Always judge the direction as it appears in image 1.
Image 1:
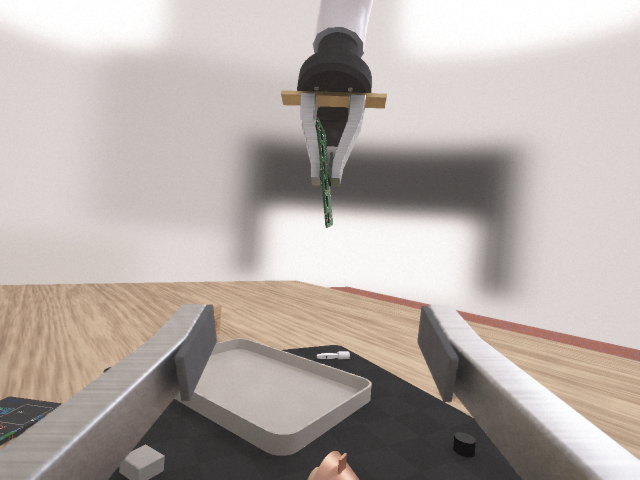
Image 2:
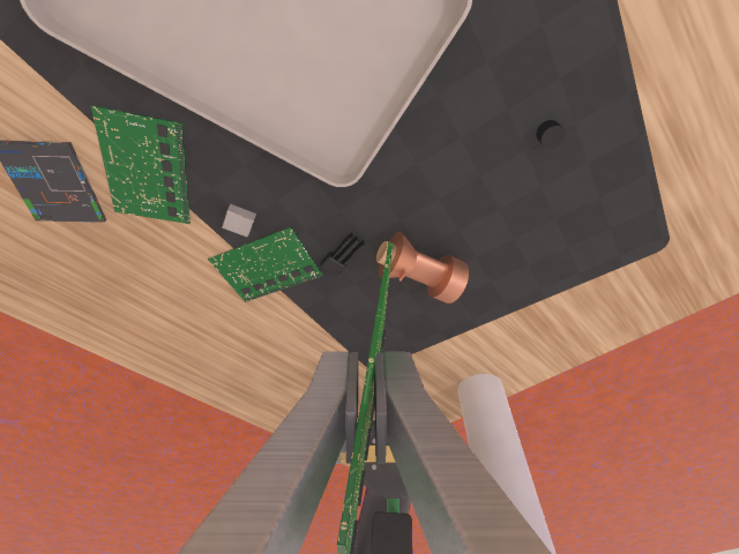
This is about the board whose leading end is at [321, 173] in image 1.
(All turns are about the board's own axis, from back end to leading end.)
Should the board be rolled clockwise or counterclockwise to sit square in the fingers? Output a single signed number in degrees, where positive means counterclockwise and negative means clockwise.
-8

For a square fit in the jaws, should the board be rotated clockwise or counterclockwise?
clockwise
